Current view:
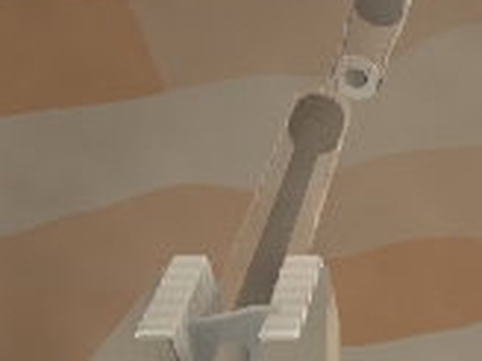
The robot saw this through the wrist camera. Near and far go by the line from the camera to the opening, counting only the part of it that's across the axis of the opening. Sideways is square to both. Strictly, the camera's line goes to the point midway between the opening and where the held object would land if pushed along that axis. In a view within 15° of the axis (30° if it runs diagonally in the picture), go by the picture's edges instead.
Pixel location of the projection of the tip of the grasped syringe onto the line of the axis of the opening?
(355, 78)

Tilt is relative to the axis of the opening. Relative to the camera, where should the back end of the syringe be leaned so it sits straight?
Away from the camera

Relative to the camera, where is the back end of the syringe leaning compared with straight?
Toward the camera

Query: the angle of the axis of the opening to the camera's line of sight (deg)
31.4°

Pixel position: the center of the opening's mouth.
(356, 78)

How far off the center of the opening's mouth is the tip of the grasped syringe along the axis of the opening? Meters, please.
0.0002 m

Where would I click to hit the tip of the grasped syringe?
(331, 82)

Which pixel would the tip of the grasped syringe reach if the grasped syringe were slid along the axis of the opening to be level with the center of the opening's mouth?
(331, 82)

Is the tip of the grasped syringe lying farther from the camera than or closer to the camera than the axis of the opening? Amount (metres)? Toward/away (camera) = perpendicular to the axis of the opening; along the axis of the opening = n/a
farther, 0.0032 m

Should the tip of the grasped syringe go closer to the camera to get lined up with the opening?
yes
